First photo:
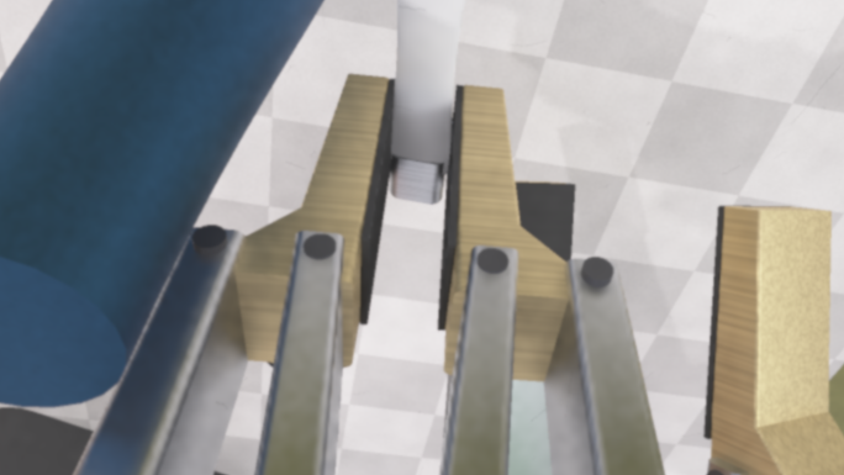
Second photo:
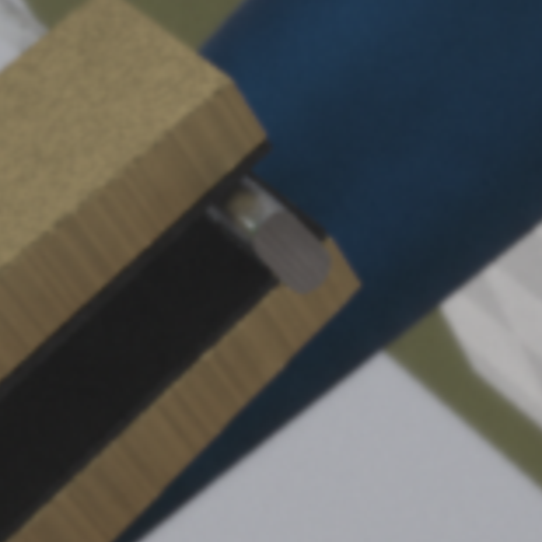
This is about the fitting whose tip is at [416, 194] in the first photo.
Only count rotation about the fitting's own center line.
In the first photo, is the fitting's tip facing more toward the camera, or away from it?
Away
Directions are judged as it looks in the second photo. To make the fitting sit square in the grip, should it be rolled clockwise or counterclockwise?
Clockwise
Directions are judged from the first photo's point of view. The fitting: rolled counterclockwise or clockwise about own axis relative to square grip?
Clockwise
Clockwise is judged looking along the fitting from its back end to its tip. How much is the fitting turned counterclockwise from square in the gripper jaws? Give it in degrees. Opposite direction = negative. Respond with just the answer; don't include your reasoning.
-8
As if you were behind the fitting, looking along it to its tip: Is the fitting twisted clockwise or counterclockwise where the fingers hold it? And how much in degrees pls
Clockwise, 8 degrees
